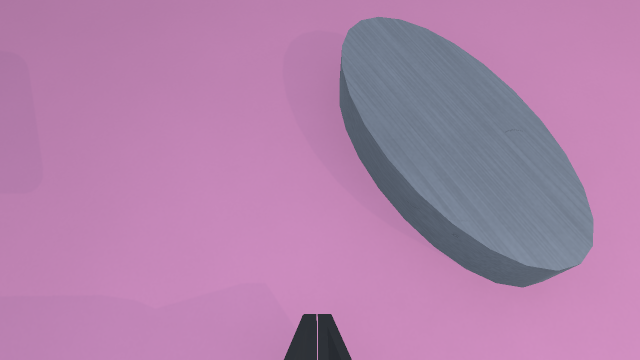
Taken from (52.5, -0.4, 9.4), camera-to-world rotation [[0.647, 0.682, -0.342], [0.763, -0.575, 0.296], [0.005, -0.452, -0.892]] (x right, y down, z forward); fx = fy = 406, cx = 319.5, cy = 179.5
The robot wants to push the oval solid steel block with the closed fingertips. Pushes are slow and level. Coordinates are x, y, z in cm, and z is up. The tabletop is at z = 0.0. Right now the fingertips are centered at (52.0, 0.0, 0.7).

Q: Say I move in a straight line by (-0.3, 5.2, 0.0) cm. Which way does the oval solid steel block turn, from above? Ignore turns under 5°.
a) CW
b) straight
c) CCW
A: c
